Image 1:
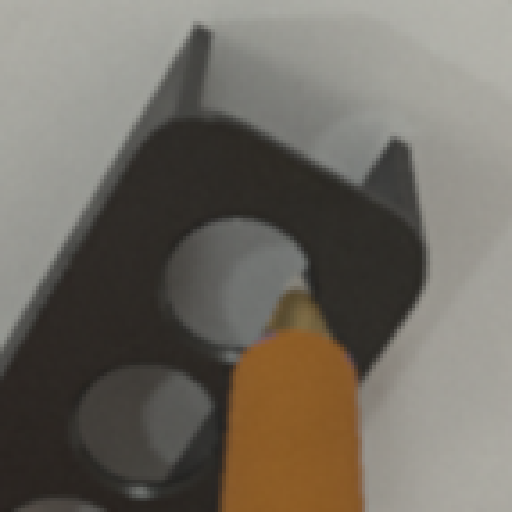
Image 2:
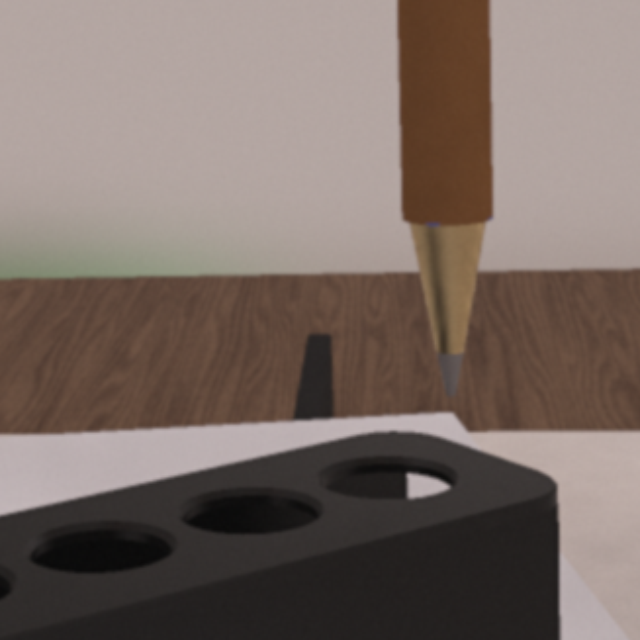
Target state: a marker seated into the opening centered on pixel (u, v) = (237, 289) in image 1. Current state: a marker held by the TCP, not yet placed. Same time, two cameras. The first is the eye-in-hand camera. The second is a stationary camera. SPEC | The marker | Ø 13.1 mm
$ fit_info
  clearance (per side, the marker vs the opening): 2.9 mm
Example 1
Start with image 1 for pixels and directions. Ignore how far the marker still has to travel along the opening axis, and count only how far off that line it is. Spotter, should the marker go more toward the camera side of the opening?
No

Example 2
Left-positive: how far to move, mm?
7.2 mm

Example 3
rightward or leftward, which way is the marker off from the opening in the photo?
rightward

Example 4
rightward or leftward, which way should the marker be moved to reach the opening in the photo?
leftward
